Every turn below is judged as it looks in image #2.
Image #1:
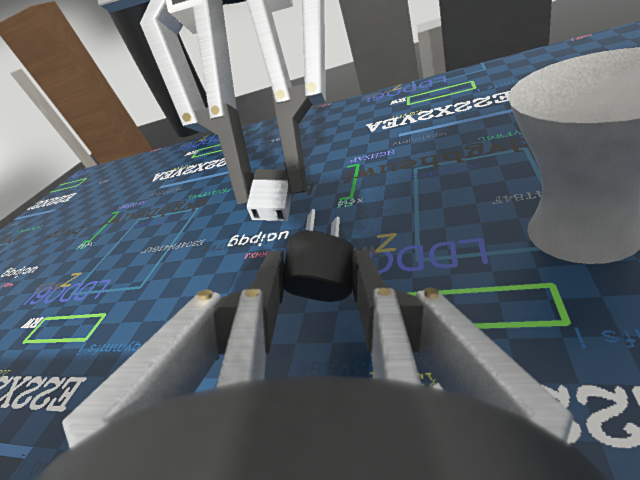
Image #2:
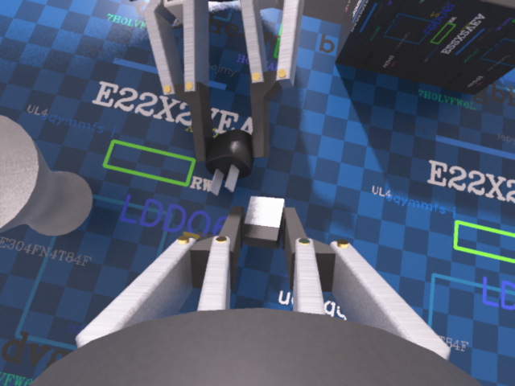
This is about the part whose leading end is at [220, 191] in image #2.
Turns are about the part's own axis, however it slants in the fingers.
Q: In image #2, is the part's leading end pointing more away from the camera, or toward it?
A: Toward

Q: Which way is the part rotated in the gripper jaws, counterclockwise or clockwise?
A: Counterclockwise
